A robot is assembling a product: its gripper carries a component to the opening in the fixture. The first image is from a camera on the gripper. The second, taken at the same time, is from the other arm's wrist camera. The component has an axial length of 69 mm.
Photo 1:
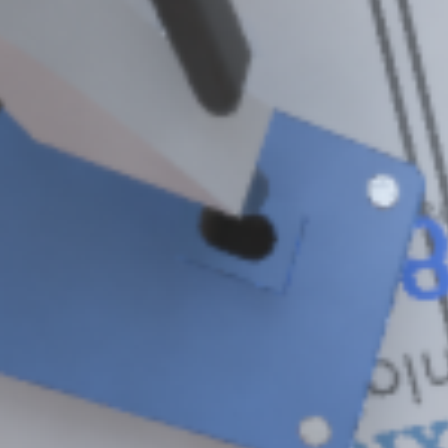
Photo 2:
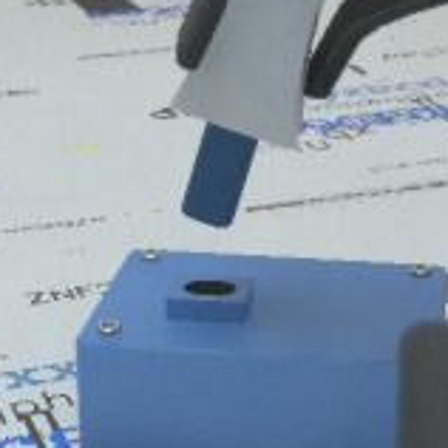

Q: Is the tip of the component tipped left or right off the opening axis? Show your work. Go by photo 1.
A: Tip at [230, 184]
30 mm back along its center line: [102, 83]
If it were straight, that would be at [193, 122]
The difference has a component of 91.0 px left
At about 11.39 px/mm, that's 91.0 / 11.39 = 8.0 mm
Its top leans asin(8.0 / 30) = 15° that way, so its tip points right
=> right
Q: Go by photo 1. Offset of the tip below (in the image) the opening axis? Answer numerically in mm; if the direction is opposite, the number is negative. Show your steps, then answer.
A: Tip at [230, 184], opening at [238, 231]
Gap along the axis ≈ 15.4 mm
Pushed straight in, it lands at [244, 207]
Its miss has a component of 24.2 px toward the top of the picture
Scale that way ≈ 7.72 px/mm
Offset = 24.2 / 7.72 = 3.1 mm
=> -3.1
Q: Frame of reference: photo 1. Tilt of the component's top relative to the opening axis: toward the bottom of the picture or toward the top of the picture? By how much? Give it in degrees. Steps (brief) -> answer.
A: Tip at [230, 184]
30 mm back along its center line: [102, 83]
If it were straight, that would be at [193, 122]
The difference has a component of 35.7 px toward the top of the picture
At about 11.24 px/mm, that's 35.7 / 11.24 = 3.2 mm
Its top leans asin(3.2 / 30) = 6° that way, so its tip points toward the bottom of the picture
=> up, 6 deg
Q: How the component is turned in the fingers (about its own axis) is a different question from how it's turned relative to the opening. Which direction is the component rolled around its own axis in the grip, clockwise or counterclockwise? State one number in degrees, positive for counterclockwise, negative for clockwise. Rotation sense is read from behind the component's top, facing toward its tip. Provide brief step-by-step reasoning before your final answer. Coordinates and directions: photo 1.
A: Across its tip, its midline runs from [222, 209] to [238, 160]
Square in the fingers, that would run from [231, 210] to [229, 158]
So it's rolled about 20° clockwise
=> -20
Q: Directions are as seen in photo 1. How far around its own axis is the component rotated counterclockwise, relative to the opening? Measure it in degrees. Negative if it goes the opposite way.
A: -3
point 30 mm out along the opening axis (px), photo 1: [207, 187]
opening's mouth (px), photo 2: [210, 287]
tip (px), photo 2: [206, 217]
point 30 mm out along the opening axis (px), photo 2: [208, 135]
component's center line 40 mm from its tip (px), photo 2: [268, 14]
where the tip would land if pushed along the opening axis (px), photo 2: [207, 294]
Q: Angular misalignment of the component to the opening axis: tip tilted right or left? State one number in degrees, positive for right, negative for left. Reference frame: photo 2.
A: -16
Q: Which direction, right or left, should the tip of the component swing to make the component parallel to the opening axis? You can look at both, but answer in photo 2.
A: right
